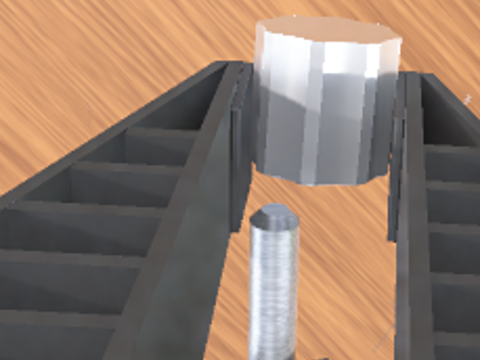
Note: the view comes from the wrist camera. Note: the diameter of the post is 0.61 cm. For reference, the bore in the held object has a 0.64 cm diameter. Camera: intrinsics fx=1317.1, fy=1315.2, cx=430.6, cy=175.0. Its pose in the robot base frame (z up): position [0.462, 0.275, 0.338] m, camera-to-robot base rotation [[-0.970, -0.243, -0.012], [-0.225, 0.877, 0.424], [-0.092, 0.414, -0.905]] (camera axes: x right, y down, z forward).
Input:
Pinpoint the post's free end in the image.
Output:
(275, 209)

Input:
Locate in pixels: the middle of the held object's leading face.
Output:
(318, 166)

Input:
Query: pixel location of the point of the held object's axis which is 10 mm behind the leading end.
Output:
(324, 87)

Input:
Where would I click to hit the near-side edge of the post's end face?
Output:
(274, 215)

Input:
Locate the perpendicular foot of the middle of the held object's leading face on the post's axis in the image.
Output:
(275, 186)

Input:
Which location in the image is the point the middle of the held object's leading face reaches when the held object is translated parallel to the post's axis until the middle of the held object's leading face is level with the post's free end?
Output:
(317, 188)

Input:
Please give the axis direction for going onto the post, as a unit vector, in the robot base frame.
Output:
[-0.15, 0.99, -0.01]

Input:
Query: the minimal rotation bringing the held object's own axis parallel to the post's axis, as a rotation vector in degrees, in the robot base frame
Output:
[-9, -1, 1]

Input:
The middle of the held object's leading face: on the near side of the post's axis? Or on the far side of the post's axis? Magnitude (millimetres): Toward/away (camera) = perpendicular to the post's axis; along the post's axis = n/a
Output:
Far side, 5.9 mm

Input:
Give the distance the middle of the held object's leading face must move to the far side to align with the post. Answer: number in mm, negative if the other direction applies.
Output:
-5.9

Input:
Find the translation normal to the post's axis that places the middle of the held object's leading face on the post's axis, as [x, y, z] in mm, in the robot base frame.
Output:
[3.9, 0.7, 6.7]

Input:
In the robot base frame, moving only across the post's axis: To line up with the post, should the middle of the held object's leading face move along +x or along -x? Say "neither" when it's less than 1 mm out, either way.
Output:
+x

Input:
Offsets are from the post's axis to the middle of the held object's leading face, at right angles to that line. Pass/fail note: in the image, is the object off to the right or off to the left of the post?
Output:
Off to the right

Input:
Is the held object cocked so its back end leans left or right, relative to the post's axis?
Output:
Right

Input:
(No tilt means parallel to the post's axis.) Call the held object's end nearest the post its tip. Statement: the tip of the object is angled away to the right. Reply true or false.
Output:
false

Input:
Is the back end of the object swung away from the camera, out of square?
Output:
Yes

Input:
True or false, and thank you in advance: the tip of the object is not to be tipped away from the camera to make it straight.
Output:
False

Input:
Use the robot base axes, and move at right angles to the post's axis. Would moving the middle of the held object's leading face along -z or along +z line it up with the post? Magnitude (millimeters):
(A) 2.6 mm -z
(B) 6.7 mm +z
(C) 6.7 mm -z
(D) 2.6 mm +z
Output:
B
